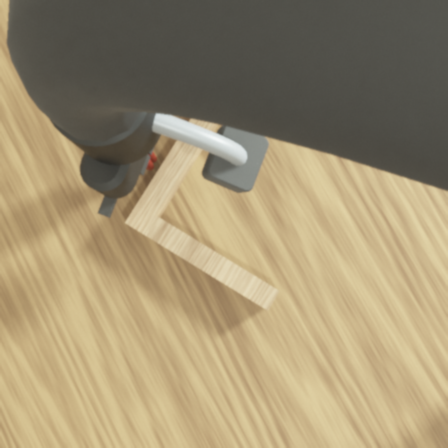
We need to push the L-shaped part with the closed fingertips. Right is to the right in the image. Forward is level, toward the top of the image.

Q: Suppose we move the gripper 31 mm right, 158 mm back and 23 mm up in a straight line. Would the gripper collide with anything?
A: Yes.
